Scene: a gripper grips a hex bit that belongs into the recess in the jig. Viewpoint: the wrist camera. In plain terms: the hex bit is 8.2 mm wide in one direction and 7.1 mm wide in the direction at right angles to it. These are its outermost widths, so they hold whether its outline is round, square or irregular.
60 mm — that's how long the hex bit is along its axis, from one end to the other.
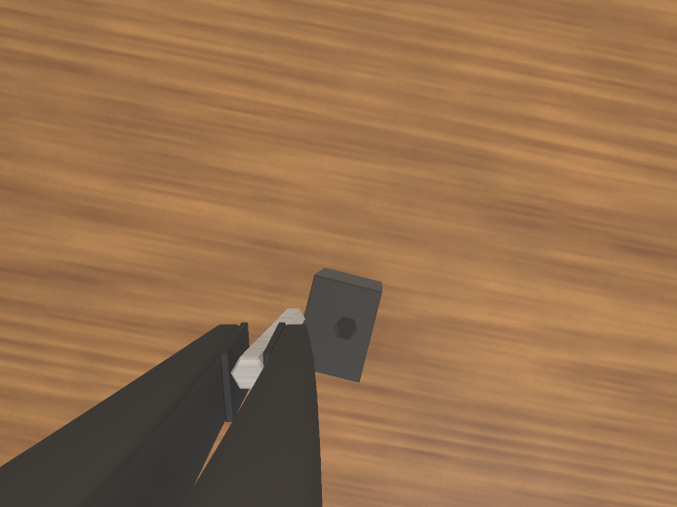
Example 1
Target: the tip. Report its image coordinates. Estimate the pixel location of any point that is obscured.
[293, 318]
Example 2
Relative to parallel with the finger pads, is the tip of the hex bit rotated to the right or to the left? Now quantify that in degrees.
left, 1°
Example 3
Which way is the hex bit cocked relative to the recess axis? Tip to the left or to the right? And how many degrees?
left, 1°
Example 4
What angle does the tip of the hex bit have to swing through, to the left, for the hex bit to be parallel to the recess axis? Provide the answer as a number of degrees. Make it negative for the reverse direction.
-1
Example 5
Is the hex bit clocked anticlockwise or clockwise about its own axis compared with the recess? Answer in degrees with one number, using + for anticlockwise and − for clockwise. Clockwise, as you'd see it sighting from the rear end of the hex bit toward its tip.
14
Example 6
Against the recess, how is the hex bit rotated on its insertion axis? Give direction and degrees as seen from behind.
Anticlockwise 14°
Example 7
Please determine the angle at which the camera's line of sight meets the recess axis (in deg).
13°
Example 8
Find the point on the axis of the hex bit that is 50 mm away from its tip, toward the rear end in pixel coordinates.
[259, 359]
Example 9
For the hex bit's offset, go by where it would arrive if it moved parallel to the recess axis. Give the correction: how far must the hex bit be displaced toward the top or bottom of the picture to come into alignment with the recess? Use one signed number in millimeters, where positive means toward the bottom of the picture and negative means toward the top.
+4.9 mm
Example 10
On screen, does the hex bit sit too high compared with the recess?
Yes
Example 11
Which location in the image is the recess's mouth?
[345, 328]
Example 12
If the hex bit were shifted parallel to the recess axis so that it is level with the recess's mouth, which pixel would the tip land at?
[297, 315]
